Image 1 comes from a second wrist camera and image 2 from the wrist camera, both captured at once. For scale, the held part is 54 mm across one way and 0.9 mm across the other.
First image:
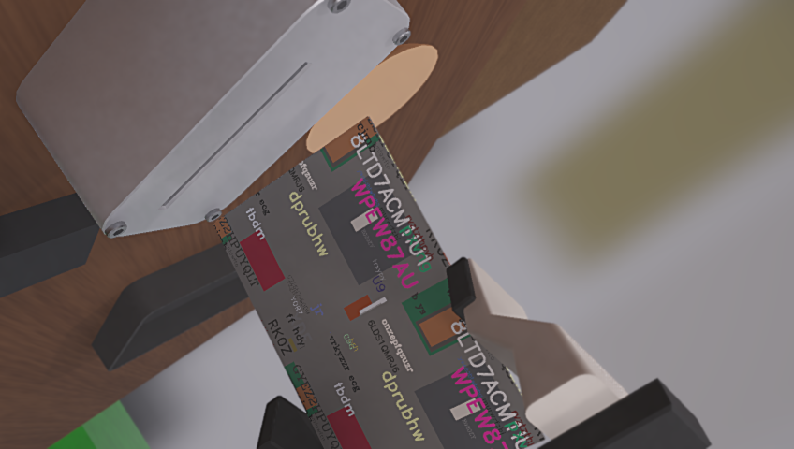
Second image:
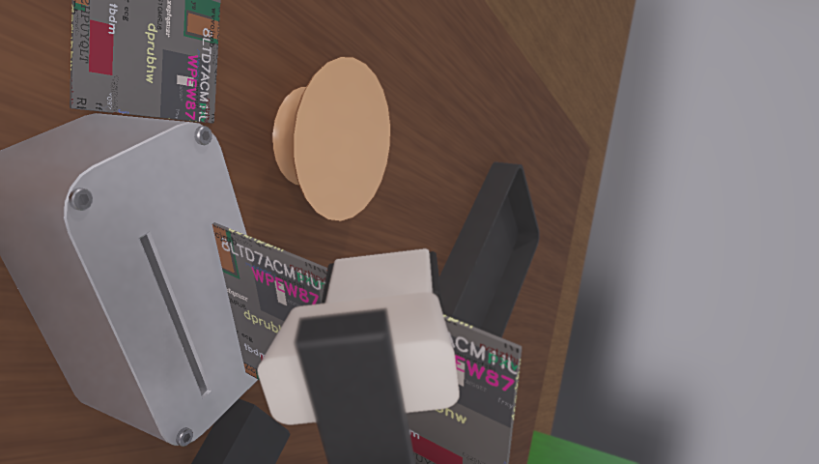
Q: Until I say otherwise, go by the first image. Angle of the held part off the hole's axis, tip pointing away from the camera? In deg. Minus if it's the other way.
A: -0.4
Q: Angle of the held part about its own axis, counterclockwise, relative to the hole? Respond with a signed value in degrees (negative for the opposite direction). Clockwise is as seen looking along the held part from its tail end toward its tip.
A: 0.0
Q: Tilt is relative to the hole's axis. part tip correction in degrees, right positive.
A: -8.3
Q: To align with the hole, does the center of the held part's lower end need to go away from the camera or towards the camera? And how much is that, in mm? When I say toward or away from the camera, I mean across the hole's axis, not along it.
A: towards, 7.2 mm
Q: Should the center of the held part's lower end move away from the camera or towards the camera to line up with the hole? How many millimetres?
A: towards, 7.2 mm
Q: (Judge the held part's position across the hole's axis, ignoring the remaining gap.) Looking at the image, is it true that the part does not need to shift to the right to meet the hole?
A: Yes
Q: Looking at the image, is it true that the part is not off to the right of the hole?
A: No
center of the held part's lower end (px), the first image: (286, 172)
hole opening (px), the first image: (231, 140)
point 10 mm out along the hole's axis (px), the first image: (253, 172)
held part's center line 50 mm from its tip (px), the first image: (376, 345)
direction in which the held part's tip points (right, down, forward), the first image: [-0.47, -0.87, 0.13]
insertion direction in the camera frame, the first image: [-0.59, -0.80, 0.12]
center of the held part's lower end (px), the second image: (230, 303)
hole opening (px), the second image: (178, 321)
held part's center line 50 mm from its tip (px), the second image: (376, 373)
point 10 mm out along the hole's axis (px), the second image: (203, 329)
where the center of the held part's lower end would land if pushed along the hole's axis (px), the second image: (199, 294)
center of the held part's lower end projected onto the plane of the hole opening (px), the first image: (258, 134)
